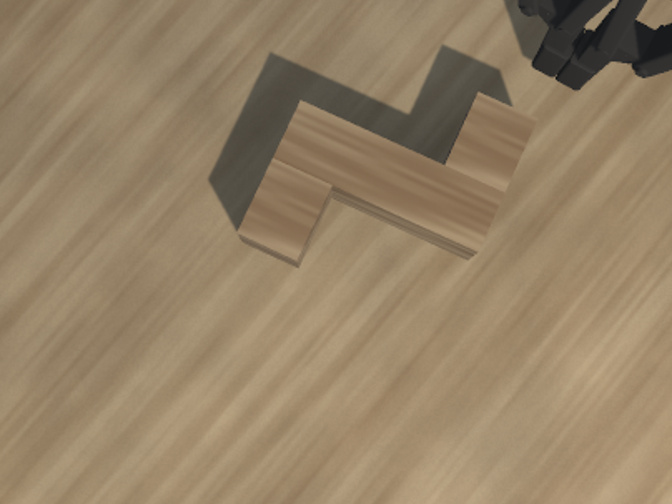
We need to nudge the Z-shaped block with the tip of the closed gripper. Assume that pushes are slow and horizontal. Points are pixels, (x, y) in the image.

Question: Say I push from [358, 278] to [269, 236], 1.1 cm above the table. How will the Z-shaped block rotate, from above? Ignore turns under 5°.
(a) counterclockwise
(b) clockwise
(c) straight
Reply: b
